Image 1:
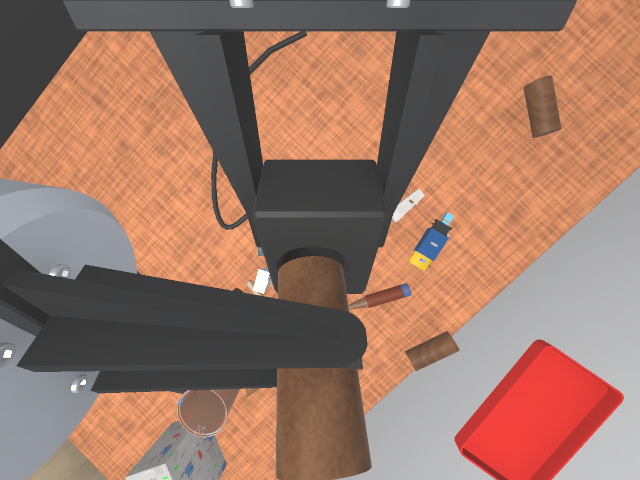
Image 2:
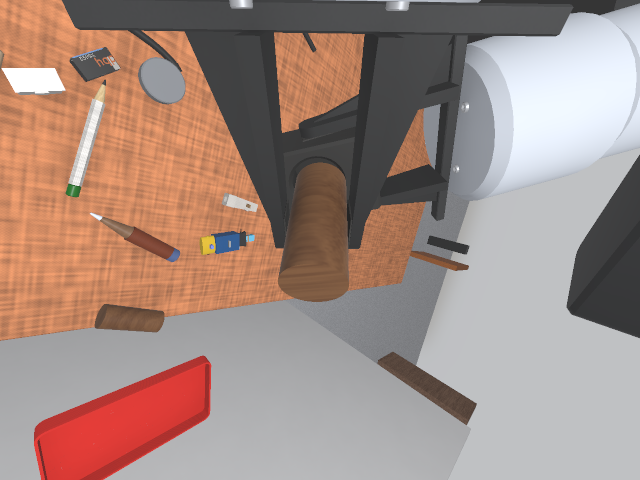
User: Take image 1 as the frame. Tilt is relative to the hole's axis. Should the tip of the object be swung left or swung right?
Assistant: It should be swung right.
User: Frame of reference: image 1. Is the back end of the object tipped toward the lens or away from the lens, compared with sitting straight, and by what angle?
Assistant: Away from the lens, 4°
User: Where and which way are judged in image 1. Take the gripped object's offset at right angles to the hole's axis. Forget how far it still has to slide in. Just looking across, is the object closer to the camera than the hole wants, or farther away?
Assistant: closer
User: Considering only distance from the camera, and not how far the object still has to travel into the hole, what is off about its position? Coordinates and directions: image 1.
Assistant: It is too close to the camera
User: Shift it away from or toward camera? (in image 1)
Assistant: Away
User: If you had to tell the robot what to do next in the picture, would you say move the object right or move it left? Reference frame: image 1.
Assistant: I'd say move it right.
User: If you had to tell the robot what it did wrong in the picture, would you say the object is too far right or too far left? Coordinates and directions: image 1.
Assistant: I'd say it's too far left.
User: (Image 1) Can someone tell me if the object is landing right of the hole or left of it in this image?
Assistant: It's landing left of it.
